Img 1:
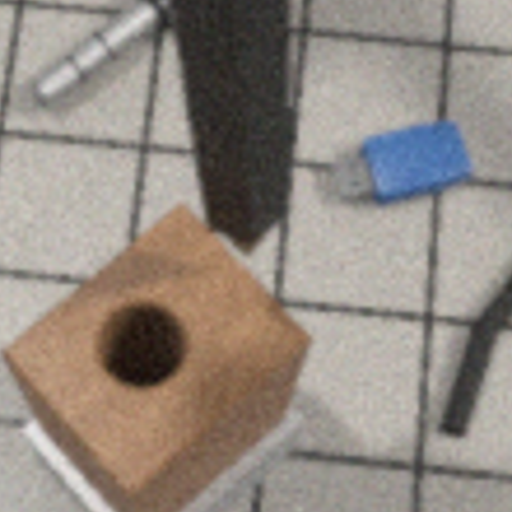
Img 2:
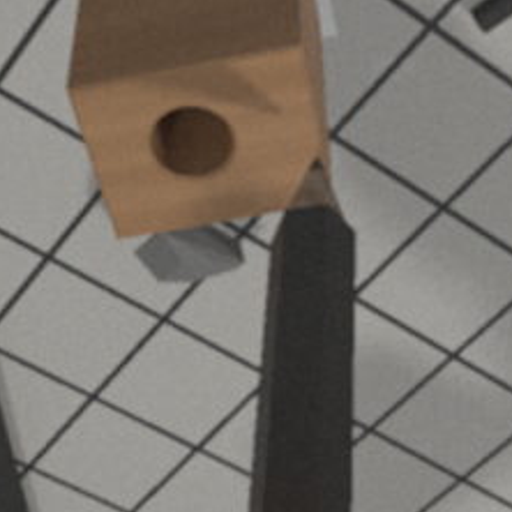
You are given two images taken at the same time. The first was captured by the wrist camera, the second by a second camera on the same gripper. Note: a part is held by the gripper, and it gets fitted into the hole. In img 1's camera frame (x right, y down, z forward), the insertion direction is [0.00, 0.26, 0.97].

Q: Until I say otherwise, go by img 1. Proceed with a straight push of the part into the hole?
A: No. Tilt the part's tail end 4° right, pivoting on its leading end. Move the part 13.3 mm left and 10.3 mm towards the camera. Then push it straight in.
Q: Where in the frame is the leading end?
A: (247, 252)
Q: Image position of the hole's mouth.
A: (141, 344)
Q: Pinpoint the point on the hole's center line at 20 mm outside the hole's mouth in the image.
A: (135, 295)
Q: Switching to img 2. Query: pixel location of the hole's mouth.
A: (191, 144)
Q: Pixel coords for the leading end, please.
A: (316, 161)
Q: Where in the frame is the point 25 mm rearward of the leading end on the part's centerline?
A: (311, 277)
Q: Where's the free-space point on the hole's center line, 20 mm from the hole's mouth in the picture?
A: (187, 236)
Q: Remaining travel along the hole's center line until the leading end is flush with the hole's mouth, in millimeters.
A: 6.9 mm
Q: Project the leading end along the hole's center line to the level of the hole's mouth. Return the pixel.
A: (315, 131)
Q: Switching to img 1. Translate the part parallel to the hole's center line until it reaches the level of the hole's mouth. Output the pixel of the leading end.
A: (244, 270)
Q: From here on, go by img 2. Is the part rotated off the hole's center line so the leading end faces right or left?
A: Right
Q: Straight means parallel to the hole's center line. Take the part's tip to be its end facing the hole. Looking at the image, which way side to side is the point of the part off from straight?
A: Right
